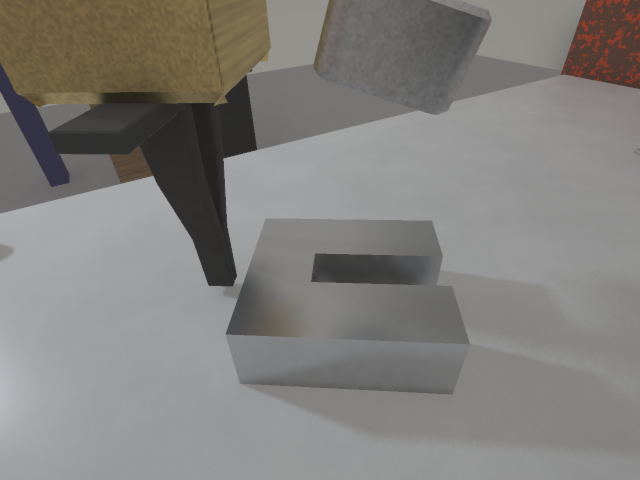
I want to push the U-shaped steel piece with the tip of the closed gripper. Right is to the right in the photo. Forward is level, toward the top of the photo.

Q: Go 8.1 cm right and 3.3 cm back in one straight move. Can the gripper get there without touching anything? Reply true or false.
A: false
